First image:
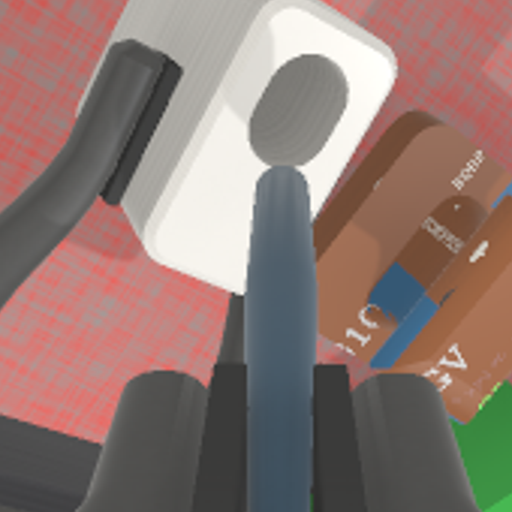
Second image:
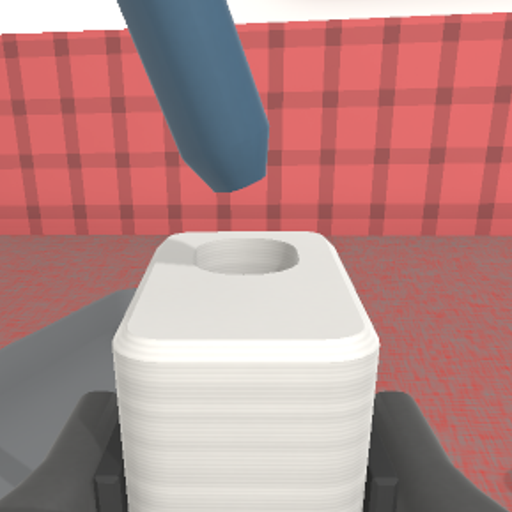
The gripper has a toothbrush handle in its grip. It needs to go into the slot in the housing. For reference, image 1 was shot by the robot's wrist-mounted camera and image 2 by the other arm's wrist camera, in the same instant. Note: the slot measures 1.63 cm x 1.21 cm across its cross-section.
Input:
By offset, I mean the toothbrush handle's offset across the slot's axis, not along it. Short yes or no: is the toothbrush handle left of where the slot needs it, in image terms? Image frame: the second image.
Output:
Yes
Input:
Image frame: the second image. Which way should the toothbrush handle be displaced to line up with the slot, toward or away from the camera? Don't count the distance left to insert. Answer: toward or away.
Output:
away
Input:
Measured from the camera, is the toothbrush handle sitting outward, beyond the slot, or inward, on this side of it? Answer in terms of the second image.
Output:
Inward
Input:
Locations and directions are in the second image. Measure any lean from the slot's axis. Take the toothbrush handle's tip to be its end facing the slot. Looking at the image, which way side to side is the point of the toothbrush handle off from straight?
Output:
Right
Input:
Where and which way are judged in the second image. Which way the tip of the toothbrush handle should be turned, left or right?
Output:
It should be turned to the left.
